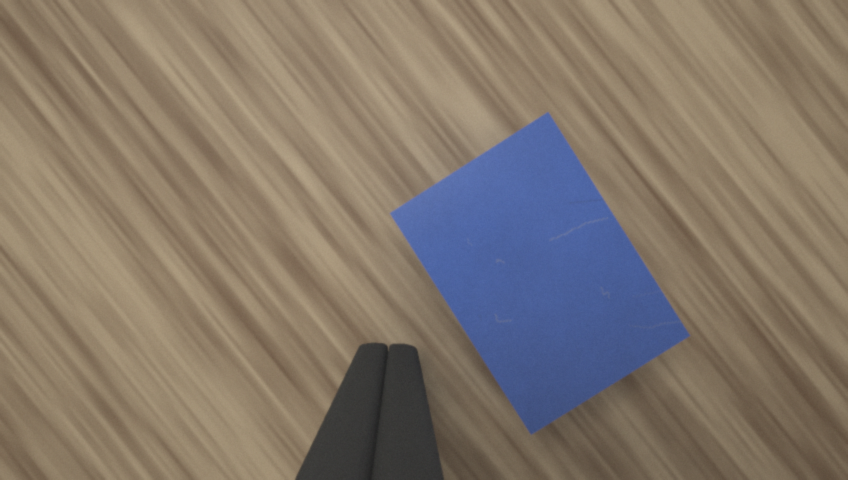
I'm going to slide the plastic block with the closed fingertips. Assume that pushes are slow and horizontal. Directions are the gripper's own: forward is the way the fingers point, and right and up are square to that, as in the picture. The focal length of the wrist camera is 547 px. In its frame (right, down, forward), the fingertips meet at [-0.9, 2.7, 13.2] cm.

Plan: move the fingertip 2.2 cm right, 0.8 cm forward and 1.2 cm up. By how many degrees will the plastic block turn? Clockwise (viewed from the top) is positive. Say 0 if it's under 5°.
0
